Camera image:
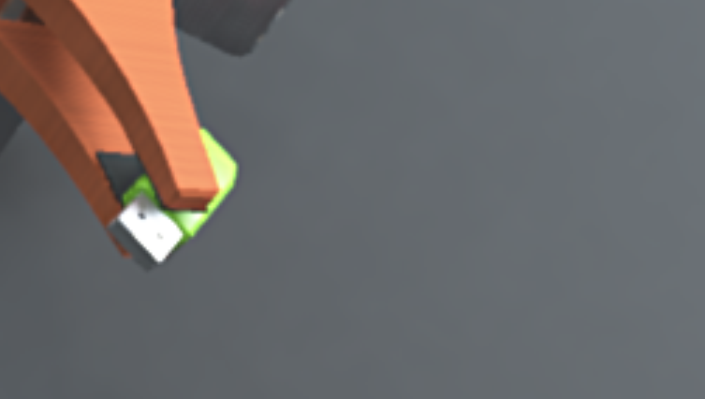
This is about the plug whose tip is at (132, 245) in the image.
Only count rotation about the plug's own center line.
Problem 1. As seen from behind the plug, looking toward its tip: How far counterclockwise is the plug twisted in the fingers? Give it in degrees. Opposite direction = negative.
10
